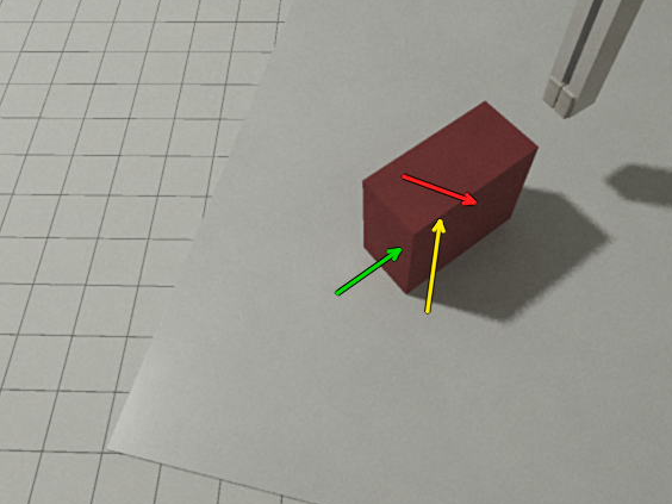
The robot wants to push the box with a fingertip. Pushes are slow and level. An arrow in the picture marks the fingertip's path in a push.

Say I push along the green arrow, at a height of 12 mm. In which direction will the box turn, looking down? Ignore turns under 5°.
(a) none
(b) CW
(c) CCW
a
